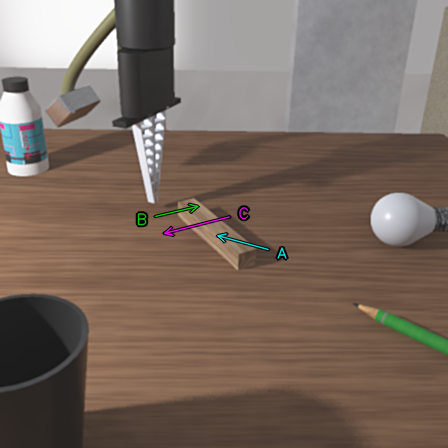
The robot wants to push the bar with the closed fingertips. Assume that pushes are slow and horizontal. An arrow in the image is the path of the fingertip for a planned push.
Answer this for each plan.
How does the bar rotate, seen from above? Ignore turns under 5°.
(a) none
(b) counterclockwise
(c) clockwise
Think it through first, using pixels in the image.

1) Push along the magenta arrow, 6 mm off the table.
Center of mass: (213, 231)
Path: (229, 216) to (164, 233)
Looking along the push, its line passes 24 mm right of the center of mass.
Pushing on the right turns it counterclockwise.
Answer: b
